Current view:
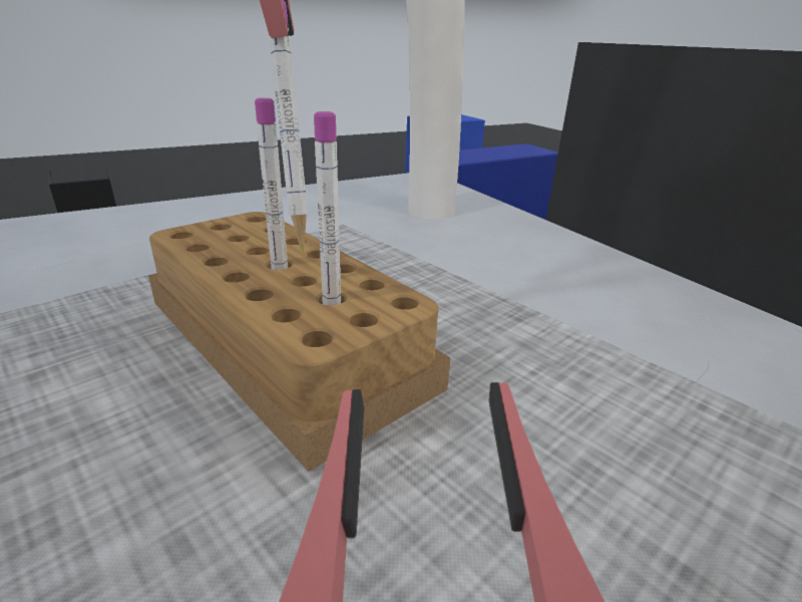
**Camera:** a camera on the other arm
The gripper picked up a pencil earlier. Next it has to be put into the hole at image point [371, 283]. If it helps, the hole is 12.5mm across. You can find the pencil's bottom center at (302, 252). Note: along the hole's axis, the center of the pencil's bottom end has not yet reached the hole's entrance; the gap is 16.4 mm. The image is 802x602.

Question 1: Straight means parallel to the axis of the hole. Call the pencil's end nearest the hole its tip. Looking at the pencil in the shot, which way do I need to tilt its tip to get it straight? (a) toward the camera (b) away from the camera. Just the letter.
b
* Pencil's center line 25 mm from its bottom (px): (296, 198)
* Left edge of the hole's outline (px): (359, 283)
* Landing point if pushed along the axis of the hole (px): (304, 283)
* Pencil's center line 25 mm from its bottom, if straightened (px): (299, 200)
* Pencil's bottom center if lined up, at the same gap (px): (372, 252)
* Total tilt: 16.7°
